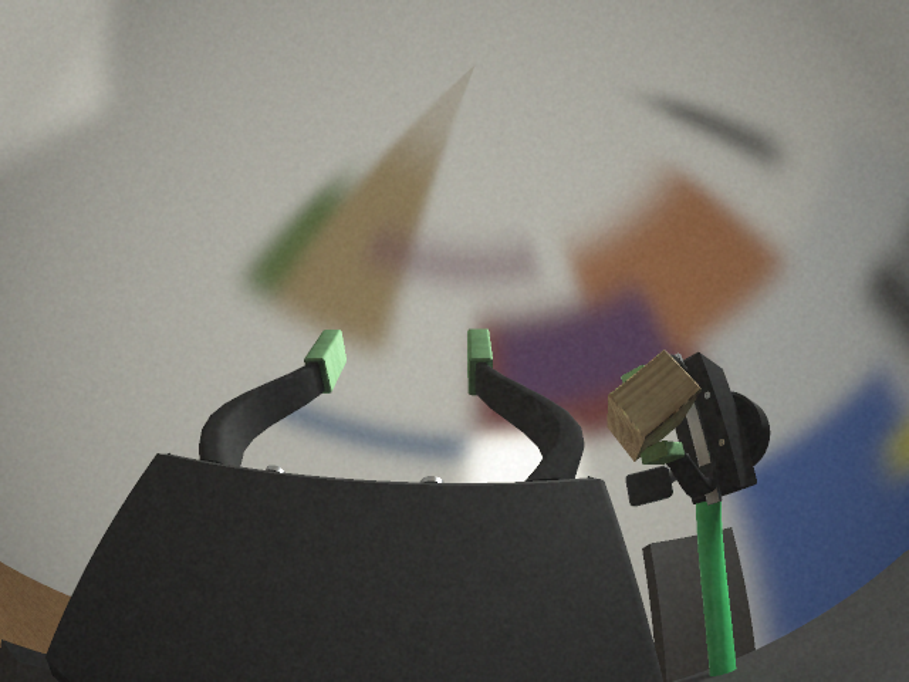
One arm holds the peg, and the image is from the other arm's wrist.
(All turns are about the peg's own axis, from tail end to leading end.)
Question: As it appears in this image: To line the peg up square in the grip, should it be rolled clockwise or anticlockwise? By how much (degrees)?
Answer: clockwise, 25°
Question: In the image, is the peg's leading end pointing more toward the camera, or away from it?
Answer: toward
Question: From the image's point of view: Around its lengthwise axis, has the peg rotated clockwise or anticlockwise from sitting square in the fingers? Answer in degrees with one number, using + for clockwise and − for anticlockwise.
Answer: -25
